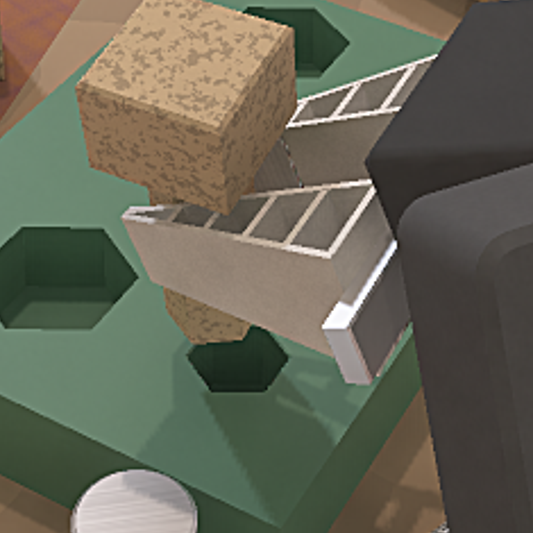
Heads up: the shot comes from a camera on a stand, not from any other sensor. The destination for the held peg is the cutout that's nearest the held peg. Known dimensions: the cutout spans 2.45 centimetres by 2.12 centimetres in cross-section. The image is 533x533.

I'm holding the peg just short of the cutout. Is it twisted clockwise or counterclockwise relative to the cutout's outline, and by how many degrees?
Counterclockwise, 3.0 degrees.
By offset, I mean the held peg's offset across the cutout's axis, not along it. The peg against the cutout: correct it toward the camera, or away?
toward the camera
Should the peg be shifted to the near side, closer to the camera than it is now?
Yes
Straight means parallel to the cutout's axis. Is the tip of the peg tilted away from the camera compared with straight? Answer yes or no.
yes
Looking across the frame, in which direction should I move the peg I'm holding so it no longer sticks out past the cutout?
To the right.
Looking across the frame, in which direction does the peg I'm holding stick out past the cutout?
To the left.
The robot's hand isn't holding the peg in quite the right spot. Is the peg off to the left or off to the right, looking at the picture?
It's off to the left.
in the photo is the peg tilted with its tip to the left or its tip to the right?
right
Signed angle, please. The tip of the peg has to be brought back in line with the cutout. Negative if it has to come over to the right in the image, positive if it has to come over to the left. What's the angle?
4.4°
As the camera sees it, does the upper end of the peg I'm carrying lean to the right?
No
